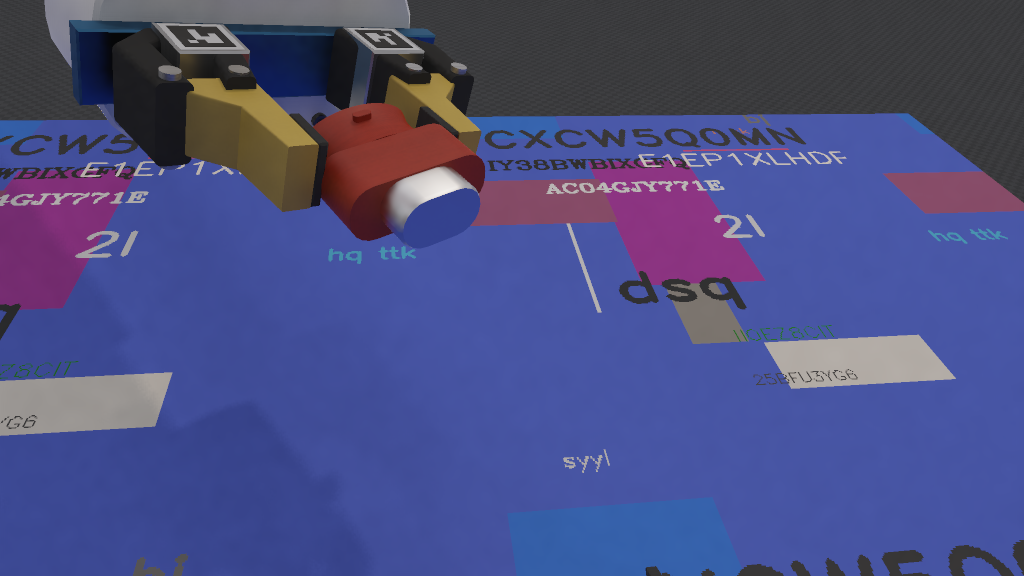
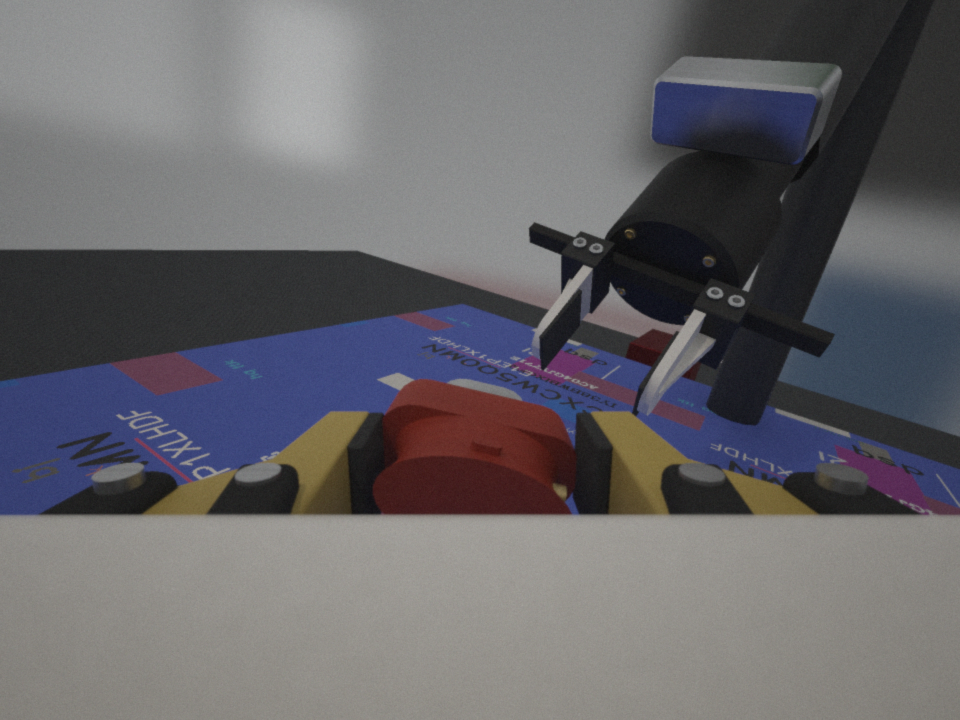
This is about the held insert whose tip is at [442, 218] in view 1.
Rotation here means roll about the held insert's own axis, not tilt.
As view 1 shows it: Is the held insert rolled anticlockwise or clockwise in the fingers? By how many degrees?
13 deg anticlockwise
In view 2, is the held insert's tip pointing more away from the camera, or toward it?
away
